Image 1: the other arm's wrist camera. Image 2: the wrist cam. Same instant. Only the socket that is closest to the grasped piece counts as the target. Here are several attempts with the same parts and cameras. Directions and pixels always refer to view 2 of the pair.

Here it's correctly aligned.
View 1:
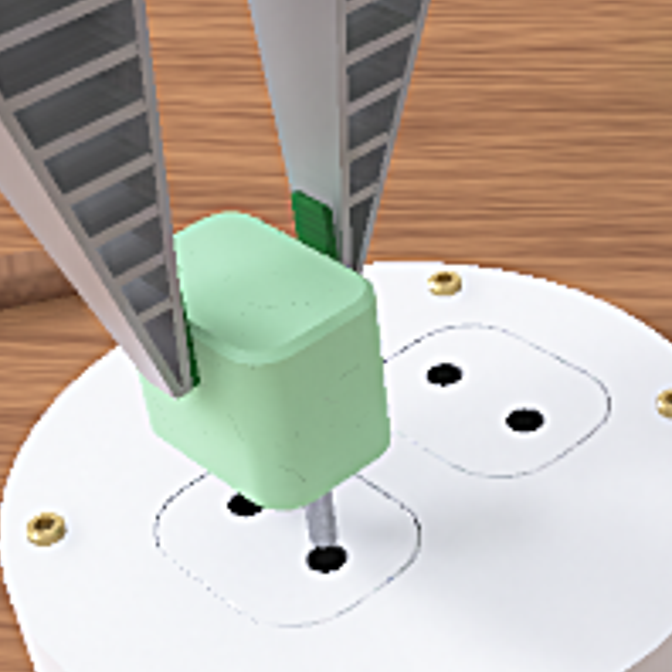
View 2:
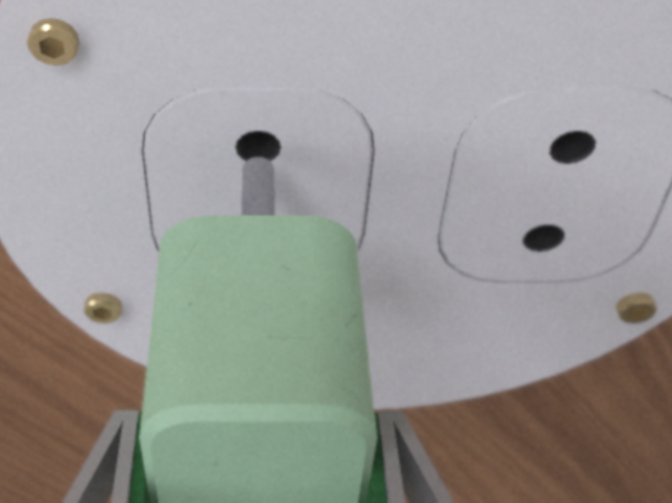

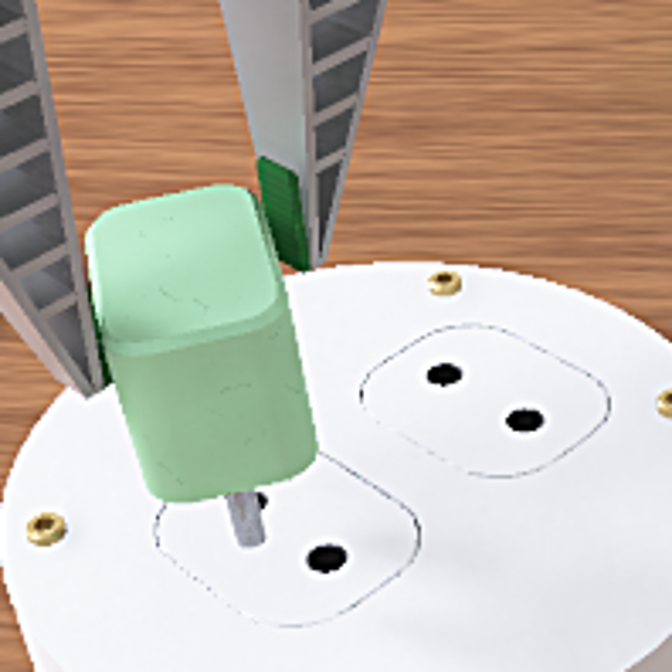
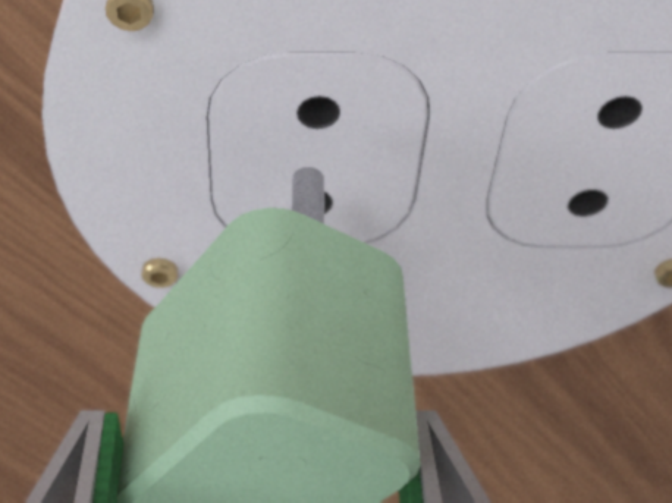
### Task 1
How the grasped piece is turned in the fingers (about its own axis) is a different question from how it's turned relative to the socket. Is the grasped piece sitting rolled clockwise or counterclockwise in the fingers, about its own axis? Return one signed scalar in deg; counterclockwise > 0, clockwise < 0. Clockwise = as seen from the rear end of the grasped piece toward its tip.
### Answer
-31.3
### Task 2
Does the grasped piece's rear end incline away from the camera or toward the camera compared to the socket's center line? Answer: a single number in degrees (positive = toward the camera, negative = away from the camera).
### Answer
0.4
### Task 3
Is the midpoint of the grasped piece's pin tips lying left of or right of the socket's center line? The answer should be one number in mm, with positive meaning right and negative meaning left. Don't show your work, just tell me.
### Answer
-6.8

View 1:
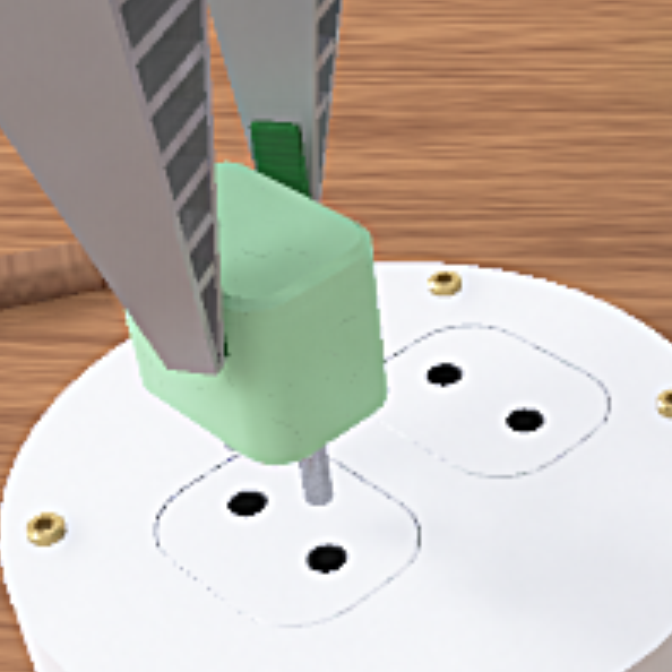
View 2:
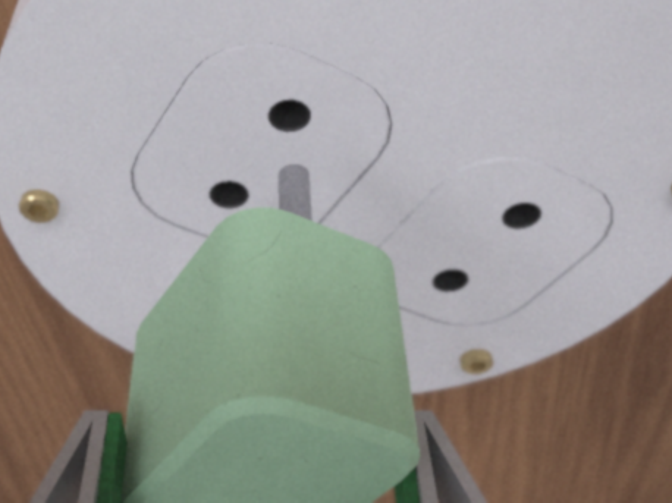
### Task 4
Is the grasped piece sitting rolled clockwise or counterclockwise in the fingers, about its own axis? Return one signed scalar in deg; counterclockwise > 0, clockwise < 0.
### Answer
-29.2
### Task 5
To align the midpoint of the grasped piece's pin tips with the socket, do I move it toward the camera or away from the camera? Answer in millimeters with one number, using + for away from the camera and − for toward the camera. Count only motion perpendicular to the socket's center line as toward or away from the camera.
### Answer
-0.1
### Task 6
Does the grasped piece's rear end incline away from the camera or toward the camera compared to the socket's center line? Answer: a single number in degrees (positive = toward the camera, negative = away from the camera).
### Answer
0.0
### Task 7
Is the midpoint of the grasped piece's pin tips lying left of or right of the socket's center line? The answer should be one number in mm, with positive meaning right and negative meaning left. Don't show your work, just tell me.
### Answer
0.3

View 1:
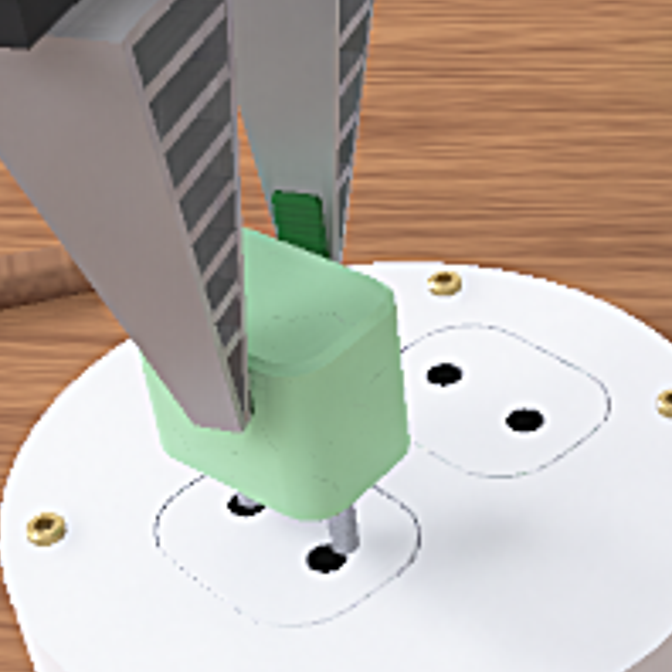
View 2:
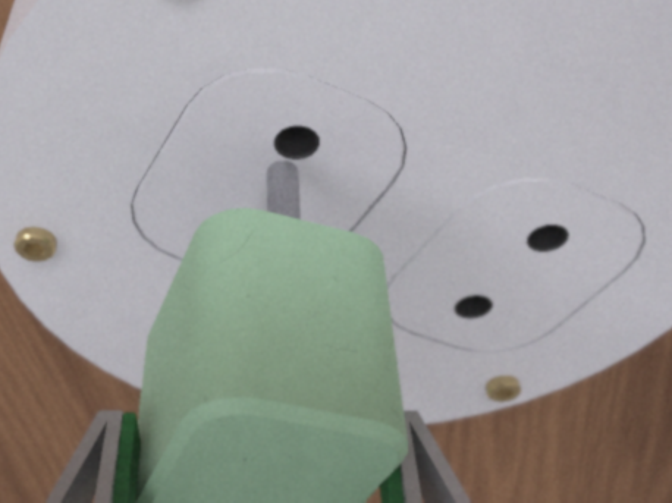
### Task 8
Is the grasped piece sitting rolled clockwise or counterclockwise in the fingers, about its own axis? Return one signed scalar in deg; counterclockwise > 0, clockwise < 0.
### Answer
-19.5
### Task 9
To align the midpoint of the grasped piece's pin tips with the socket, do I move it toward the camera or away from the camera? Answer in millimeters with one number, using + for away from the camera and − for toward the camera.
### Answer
-2.7
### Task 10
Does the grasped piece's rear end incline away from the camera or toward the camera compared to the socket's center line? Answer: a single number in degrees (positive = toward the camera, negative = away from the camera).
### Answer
-0.1
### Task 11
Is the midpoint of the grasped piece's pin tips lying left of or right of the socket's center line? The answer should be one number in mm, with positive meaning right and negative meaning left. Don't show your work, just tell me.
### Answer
-0.9
